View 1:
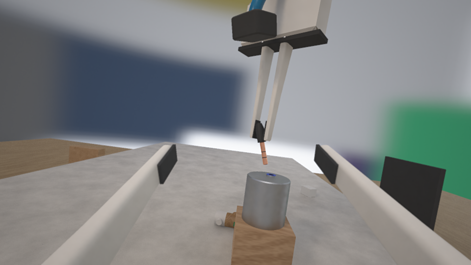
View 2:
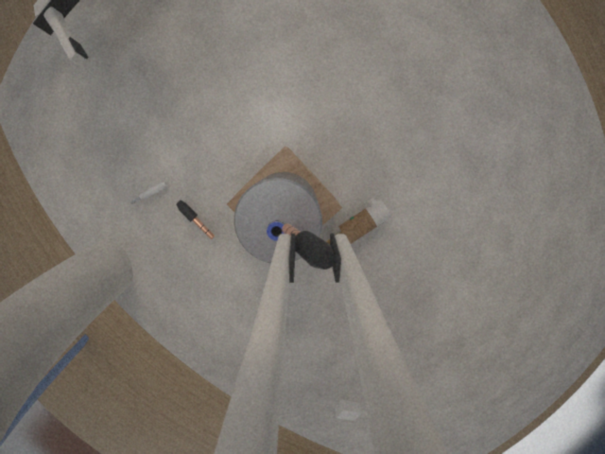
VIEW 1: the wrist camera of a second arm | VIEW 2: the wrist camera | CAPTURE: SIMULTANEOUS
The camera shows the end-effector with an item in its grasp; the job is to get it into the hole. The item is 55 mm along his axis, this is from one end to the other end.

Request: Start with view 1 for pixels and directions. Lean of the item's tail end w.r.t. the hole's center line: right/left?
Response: left

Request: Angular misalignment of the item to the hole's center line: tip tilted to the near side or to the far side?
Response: near side

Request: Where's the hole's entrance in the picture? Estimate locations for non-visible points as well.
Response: x=271, y=174

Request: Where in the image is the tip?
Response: x=265, y=164

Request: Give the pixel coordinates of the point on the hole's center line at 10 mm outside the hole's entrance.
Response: x=272, y=167

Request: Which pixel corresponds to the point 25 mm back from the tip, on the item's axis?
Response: x=262, y=145

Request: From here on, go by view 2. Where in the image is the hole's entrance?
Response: x=276, y=231

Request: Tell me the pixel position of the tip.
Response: x=286, y=228

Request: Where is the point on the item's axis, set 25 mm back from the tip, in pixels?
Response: x=301, y=240

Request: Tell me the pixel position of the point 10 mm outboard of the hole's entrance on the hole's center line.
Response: x=274, y=236

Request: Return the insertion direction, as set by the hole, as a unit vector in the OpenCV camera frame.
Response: [0.00, -0.27, 0.96]

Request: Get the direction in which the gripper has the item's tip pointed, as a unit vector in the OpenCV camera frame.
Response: [-0.32, -0.21, 0.92]

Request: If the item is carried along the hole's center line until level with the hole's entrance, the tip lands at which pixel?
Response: x=288, y=223

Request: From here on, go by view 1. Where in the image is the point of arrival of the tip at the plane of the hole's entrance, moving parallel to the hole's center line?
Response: x=264, y=173

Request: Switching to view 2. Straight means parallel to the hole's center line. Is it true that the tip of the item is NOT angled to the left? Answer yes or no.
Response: no

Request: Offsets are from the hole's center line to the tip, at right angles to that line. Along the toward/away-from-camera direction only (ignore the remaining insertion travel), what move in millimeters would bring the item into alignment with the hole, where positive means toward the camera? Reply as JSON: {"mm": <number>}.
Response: {"mm": -7}
